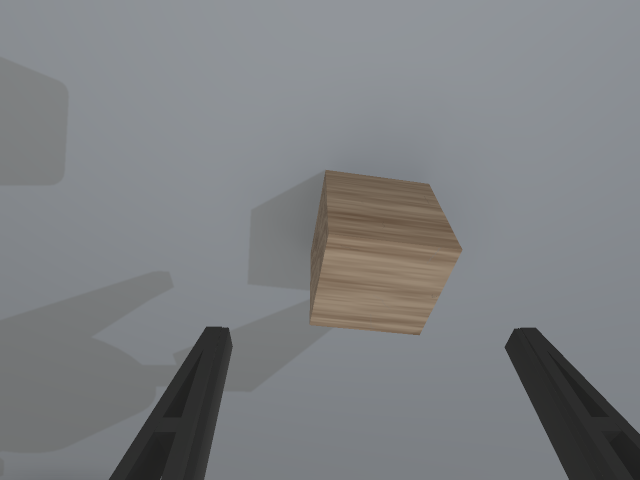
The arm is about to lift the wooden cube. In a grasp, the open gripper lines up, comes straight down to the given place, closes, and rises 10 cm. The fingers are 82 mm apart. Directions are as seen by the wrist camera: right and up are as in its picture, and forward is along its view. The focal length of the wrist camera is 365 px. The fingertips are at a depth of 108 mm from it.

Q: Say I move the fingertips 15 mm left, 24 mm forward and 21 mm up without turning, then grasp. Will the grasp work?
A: Yes.

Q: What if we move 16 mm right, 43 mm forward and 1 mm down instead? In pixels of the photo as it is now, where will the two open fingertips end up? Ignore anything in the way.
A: (294, 311) and (492, 312)

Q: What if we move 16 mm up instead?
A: (231, 280) and (508, 282)

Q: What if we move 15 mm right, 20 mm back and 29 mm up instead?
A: (274, 237) and (612, 240)

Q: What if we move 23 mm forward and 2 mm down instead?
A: (247, 323) and (475, 324)

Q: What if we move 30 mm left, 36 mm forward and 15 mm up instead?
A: (176, 273) and (385, 274)

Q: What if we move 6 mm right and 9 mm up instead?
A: (253, 306) and (530, 307)

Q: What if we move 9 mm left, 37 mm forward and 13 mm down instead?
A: (230, 345) and (437, 346)
